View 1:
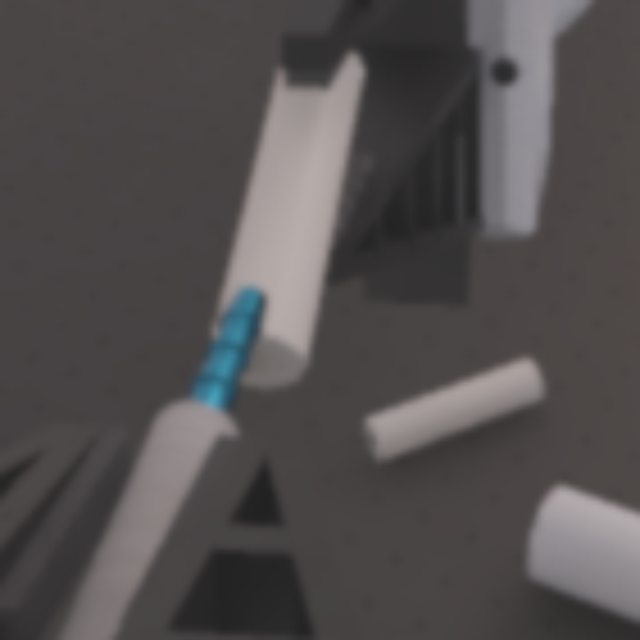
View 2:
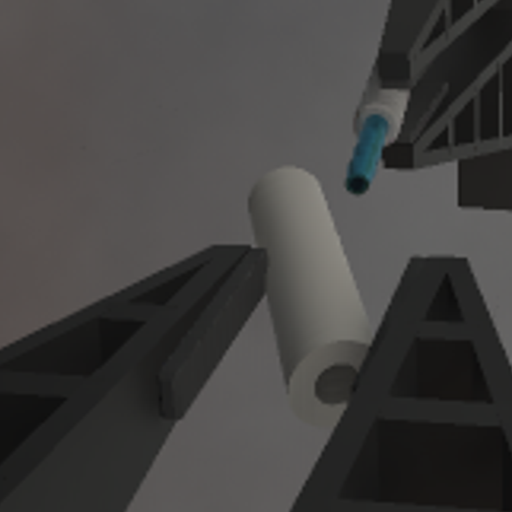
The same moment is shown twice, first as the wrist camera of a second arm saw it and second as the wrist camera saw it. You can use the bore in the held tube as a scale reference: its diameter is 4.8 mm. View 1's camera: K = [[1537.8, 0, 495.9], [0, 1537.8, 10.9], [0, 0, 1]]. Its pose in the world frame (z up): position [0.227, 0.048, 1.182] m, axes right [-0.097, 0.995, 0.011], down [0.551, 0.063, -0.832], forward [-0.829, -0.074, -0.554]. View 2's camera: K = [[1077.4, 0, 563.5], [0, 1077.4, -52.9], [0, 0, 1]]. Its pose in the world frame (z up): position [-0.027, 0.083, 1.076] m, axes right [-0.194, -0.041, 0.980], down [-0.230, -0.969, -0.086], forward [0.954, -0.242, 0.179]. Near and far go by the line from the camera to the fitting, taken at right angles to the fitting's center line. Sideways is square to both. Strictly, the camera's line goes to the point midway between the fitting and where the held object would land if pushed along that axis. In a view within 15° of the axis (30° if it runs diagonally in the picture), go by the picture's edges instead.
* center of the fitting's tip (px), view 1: (251, 299)
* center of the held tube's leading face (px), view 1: (256, 361)
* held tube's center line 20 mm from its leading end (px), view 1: (290, 212)
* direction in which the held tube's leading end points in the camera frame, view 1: [-0.08, 0.69, -0.72]
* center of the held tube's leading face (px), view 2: (284, 199)
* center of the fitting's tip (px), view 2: (357, 184)
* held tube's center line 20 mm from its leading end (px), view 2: (305, 271)
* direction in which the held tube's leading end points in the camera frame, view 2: [-0.36, -0.23, 0.90]
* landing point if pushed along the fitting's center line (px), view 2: (288, 191)
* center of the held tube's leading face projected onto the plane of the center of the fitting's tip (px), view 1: (250, 377)

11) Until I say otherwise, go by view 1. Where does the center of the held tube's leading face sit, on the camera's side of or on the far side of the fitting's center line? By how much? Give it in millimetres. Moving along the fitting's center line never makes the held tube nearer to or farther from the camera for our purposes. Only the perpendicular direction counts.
9.3 mm to the far side

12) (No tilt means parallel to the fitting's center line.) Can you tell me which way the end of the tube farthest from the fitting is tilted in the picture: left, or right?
Left

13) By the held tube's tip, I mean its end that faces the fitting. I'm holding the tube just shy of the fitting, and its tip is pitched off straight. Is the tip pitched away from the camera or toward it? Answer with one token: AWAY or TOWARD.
AWAY

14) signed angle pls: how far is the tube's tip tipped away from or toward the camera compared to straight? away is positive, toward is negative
+17.5°
